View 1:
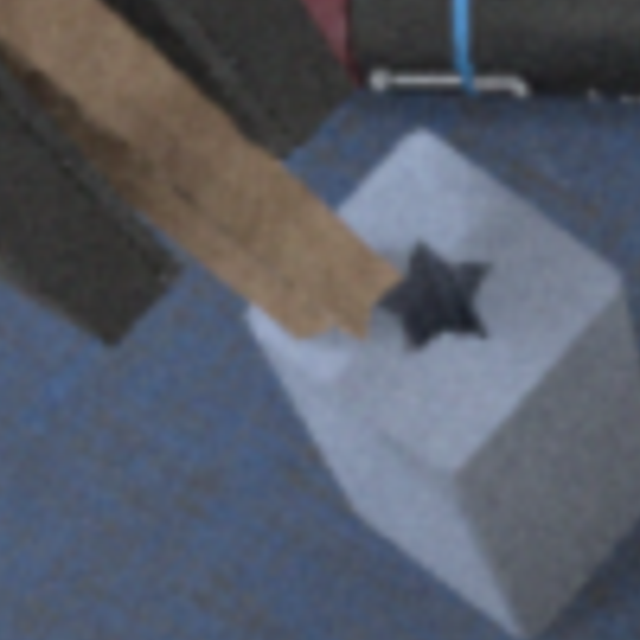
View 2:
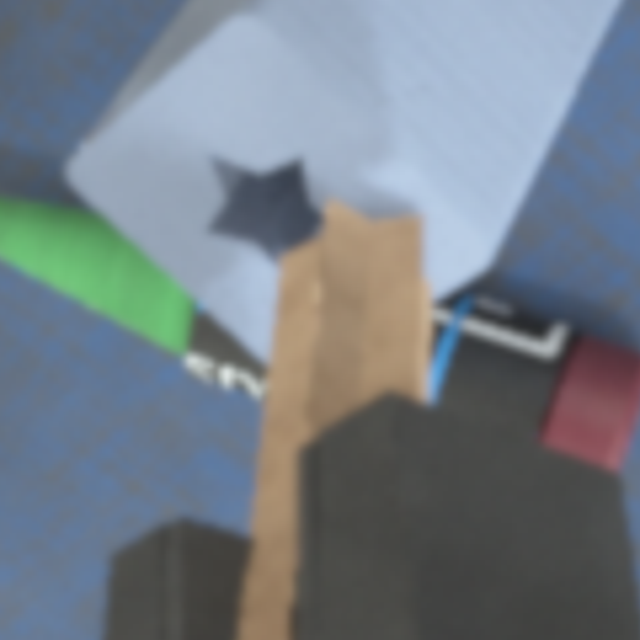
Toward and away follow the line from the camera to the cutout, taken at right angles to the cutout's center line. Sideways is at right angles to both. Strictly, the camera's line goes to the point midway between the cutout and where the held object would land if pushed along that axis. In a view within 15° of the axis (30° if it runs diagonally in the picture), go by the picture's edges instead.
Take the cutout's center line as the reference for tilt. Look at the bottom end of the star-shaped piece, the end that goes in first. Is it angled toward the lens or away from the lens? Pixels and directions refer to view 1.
toward

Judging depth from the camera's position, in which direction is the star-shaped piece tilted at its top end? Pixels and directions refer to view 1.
Away from the camera's position

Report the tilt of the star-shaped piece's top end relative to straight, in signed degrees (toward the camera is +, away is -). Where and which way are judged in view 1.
-9°

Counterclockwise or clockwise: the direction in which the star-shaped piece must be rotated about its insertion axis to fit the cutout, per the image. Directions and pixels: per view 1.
counterclockwise

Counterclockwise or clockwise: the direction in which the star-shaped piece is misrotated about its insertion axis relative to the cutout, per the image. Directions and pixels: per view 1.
clockwise

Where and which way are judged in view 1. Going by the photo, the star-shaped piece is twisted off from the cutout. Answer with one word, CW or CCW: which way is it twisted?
CW

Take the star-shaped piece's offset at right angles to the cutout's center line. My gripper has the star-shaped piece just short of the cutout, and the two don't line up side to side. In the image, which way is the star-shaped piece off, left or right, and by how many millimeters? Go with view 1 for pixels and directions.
Left, 7 mm

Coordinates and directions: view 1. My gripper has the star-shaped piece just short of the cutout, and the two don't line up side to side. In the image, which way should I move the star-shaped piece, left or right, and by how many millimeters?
Right, 7 mm

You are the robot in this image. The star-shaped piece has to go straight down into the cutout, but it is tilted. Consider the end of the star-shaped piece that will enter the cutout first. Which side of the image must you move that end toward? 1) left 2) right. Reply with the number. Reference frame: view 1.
1
